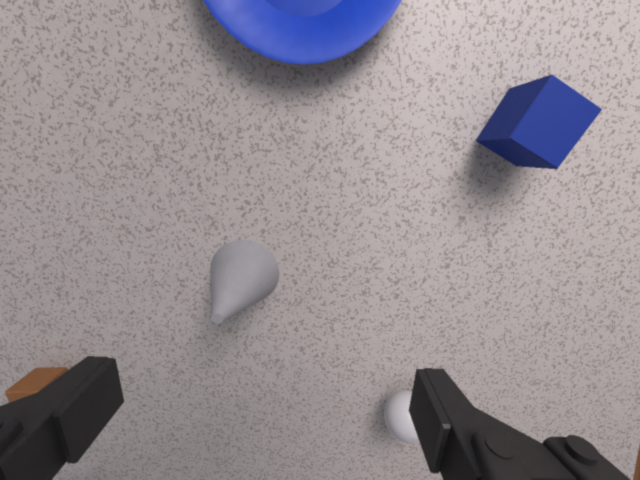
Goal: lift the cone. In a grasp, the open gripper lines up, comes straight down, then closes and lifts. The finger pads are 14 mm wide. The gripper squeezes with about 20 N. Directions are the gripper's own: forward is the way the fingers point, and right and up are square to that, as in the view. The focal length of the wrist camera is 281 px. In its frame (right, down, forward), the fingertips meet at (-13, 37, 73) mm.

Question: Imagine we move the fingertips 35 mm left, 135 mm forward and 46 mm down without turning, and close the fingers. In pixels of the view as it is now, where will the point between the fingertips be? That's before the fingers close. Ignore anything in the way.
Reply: (252, 291)

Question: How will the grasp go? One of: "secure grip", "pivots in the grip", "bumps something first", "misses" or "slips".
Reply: secure grip

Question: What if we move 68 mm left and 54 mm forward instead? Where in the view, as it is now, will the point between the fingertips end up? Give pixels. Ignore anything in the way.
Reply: (133, 281)

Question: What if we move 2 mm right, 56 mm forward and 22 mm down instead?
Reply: (292, 327)

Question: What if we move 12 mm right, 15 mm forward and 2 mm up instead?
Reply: (314, 341)

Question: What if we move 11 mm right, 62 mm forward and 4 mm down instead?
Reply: (313, 289)
